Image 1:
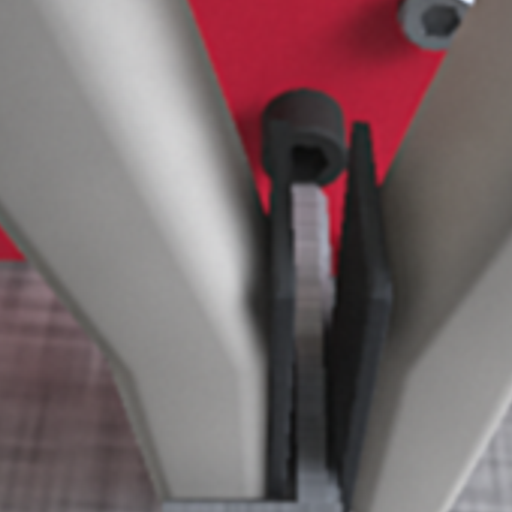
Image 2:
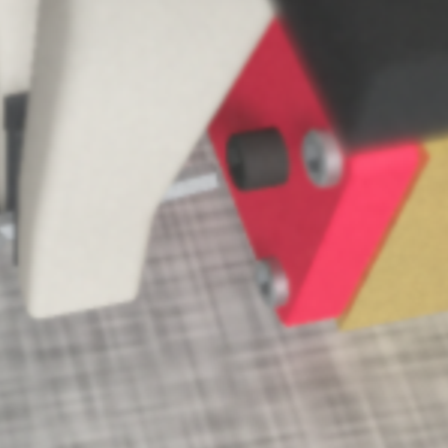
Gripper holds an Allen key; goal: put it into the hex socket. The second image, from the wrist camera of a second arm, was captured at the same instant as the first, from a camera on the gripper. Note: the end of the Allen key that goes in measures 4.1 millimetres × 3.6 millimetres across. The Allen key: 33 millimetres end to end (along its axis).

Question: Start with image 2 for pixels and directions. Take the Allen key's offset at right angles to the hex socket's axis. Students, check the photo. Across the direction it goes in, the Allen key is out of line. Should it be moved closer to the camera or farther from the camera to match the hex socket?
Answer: Closer
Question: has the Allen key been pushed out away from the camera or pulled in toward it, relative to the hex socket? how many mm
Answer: pushed out away from the camera, 2 mm
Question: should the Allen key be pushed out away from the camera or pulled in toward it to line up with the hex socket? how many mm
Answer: pulled in toward the camera, 2 mm
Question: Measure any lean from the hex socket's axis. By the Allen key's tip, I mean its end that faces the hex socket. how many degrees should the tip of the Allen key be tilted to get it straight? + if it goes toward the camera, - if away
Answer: -6.1°
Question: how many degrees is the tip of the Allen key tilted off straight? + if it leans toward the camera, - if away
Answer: +6.1°
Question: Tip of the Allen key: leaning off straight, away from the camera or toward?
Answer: Toward
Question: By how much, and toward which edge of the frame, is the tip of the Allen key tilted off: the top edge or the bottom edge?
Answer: 3.8° toward the top edge
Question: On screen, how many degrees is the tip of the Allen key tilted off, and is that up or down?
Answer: 3.8°, up
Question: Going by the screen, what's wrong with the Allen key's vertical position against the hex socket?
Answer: It's low
